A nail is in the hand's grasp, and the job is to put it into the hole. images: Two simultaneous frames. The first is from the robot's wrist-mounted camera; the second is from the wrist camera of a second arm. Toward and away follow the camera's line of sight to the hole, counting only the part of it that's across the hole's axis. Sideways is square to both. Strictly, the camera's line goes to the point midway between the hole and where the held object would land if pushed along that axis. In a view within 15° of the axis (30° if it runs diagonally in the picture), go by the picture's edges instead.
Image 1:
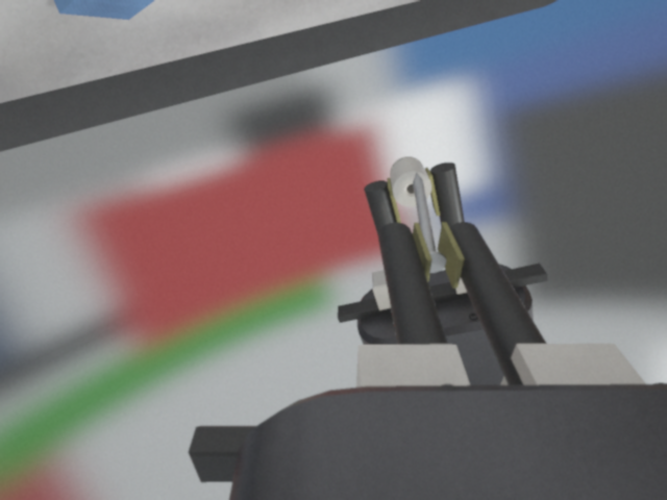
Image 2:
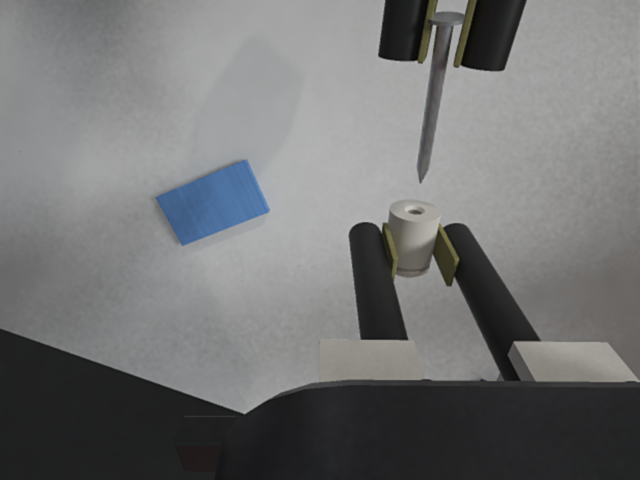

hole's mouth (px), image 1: (412, 189)
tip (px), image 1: (416, 173)
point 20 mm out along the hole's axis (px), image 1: (417, 207)
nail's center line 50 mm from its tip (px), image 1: (429, 252)
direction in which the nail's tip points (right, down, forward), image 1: [0.06, -0.71, 0.70]
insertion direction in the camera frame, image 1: [0.06, -0.52, 0.85]
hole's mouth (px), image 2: (414, 210)
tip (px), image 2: (420, 183)
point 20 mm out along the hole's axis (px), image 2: (423, 156)
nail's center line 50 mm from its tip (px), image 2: (442, 39)
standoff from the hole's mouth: 6.4 mm
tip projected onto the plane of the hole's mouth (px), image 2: (417, 198)
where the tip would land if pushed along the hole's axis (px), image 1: (414, 168)

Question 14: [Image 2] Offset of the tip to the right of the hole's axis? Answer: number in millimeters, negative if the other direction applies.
0.4

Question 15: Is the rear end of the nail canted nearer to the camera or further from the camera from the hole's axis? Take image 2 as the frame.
nearer

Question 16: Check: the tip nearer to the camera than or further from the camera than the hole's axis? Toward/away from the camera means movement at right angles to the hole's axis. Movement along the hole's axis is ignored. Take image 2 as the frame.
further

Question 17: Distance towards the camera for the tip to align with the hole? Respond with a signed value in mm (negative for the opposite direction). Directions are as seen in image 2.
10.6
